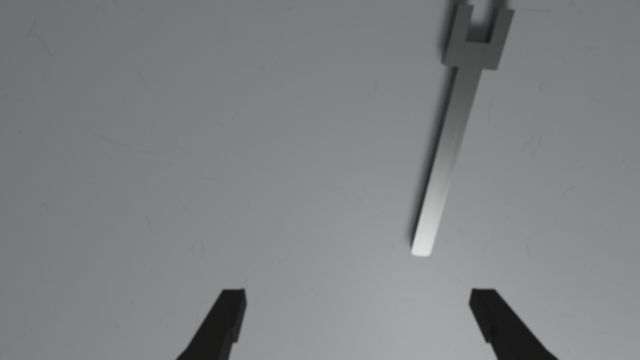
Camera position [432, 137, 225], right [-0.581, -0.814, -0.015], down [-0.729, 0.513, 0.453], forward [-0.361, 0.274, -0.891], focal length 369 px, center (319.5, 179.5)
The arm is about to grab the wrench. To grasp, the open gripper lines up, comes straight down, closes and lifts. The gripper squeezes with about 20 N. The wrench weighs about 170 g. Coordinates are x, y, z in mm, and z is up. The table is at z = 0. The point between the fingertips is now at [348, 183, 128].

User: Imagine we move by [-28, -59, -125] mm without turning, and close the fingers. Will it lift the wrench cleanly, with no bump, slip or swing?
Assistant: Yes

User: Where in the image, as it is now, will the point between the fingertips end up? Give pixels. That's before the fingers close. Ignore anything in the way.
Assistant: [444, 139]
